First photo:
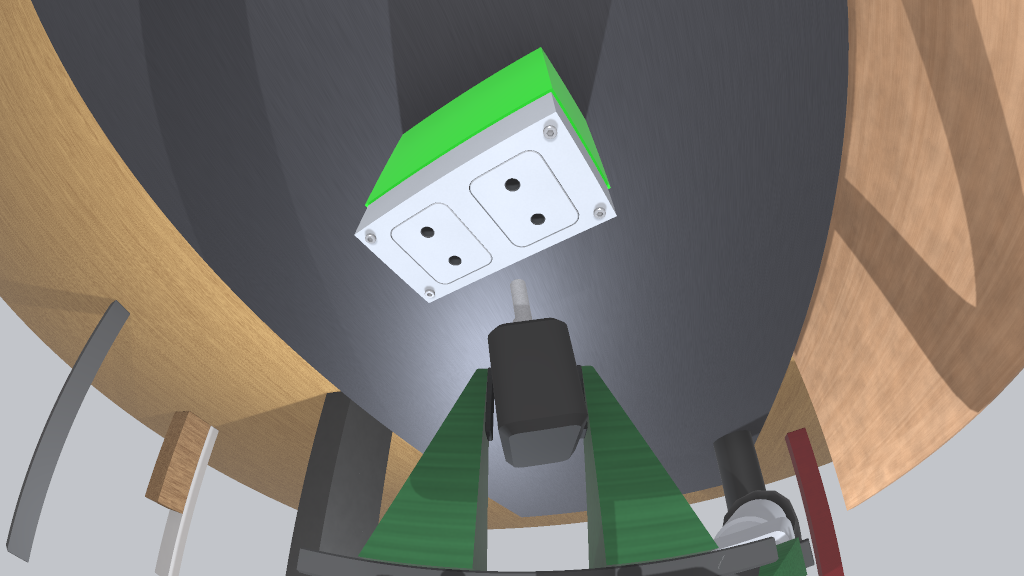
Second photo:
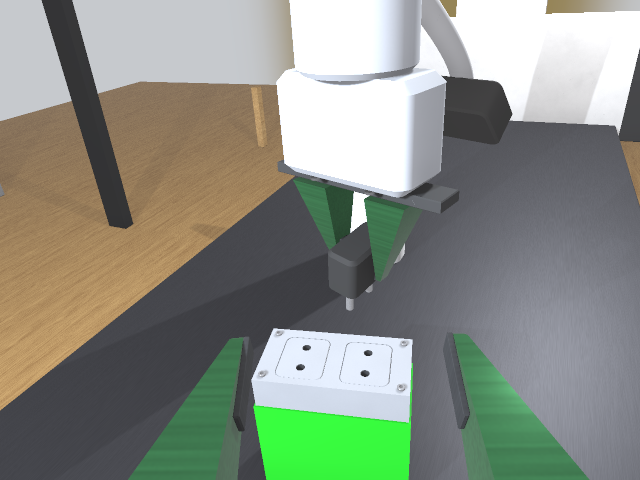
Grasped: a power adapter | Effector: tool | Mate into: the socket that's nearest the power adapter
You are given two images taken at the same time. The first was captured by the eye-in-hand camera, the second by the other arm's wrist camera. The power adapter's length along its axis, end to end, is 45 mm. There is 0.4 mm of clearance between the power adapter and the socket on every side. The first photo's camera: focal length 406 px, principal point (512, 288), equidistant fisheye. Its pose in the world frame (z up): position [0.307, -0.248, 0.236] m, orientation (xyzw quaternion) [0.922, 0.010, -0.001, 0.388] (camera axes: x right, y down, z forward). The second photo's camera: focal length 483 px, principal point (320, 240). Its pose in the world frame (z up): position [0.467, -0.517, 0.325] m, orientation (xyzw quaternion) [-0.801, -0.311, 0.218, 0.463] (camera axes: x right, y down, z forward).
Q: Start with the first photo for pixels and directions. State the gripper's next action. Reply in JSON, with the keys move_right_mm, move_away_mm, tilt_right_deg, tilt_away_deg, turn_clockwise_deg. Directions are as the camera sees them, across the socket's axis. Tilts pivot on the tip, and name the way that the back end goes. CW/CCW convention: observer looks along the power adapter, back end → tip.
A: {"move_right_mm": 3.0, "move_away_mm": -2.0, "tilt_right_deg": -8, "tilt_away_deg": -7, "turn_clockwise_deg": -30}
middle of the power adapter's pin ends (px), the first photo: (518, 302)
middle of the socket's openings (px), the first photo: (525, 202)
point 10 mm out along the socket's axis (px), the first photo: (526, 217)
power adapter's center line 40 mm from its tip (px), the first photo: (539, 430)
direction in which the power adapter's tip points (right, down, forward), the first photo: [-0.13, -0.78, 0.61]
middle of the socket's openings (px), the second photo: (366, 363)
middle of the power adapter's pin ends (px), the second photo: (359, 299)
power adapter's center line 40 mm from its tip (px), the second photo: (360, 247)
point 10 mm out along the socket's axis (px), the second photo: (366, 351)
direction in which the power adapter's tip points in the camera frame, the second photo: [0.04, 0.78, 0.62]
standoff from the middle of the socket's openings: 50.5 mm
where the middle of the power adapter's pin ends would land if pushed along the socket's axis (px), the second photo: (361, 362)
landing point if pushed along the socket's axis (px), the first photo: (518, 206)
